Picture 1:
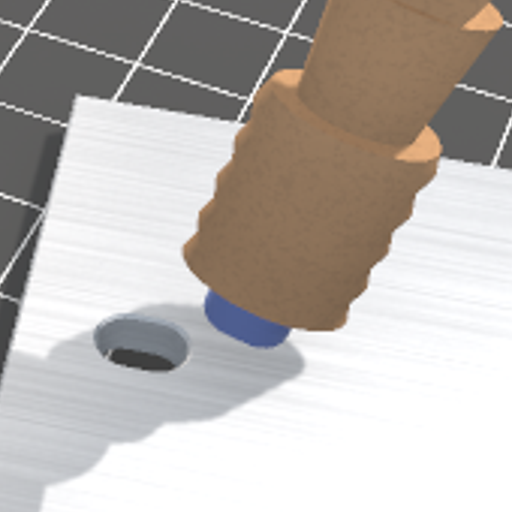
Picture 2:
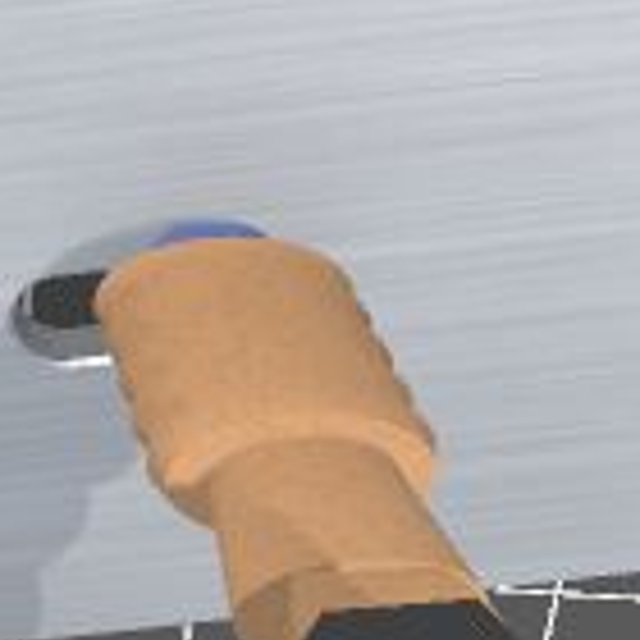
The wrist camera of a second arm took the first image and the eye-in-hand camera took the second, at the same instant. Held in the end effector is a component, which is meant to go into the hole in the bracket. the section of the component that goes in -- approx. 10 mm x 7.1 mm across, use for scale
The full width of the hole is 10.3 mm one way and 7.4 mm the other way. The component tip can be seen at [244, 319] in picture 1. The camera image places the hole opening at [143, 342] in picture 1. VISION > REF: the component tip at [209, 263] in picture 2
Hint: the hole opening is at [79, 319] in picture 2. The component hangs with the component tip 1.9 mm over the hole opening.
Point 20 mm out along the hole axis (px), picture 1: [170, 213]
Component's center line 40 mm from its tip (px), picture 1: [391, 48]
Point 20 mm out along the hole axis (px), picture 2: [74, 457]
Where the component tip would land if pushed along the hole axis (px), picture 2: [208, 251]
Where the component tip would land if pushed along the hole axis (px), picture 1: [241, 331]
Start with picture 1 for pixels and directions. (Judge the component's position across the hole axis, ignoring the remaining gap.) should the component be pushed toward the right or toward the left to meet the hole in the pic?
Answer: toward the left
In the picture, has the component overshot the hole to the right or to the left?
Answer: It has overshot to the right.
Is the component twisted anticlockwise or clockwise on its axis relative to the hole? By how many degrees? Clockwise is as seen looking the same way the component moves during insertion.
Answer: Clockwise, 11.2°
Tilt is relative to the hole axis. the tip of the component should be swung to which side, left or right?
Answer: right
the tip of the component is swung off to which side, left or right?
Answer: left
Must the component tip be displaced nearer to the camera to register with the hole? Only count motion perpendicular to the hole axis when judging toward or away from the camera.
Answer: Yes
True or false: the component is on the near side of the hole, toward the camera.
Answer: False
